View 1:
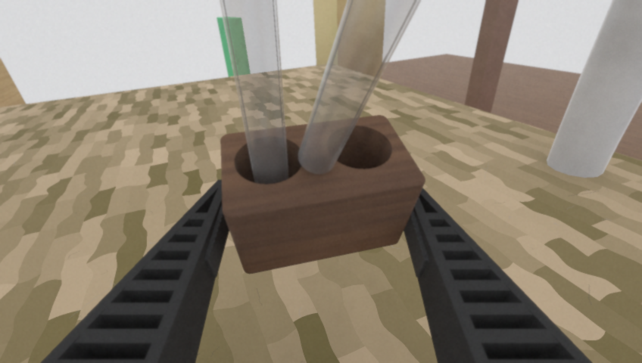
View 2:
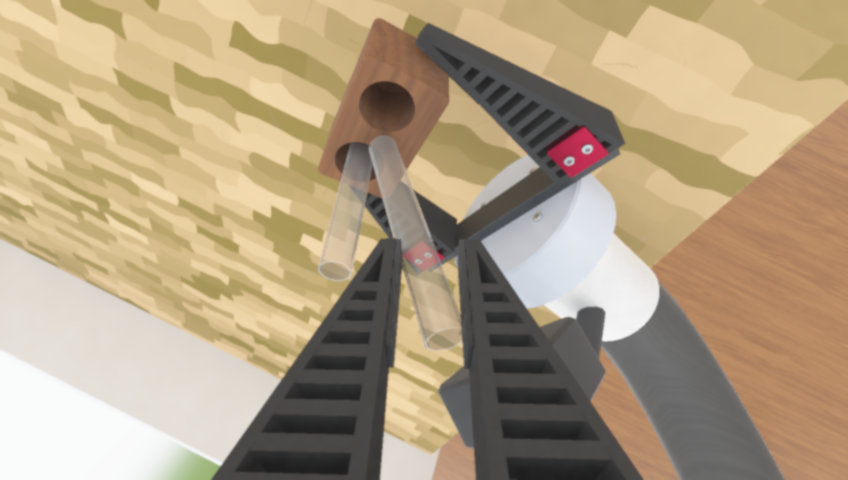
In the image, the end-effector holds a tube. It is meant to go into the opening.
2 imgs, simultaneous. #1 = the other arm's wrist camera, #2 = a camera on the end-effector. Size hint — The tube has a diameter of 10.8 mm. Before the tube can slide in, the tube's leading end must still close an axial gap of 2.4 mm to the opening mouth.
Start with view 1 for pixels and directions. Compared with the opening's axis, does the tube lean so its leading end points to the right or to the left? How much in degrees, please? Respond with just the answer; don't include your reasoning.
13° left
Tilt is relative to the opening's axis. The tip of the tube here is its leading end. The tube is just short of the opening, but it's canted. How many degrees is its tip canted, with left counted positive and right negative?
+13°
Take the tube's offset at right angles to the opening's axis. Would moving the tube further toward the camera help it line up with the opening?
No
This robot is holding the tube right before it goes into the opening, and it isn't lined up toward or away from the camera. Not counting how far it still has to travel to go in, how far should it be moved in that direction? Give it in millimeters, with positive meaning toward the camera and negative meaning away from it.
-10 mm
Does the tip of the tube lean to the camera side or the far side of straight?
It leans to the far side, by 10°.
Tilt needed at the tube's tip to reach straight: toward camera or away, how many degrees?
Toward, 10°
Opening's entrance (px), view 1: (359,145)
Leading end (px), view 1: (316,158)
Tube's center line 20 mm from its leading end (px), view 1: (336,110)
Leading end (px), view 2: (382,147)
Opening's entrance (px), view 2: (387,107)
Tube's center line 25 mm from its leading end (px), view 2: (395,187)
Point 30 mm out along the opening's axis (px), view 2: (378,158)
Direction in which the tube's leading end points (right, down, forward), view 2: [-0.24, -0.70, 0.67]
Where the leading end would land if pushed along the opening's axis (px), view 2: (383,144)
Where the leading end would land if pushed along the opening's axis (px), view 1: (316,163)
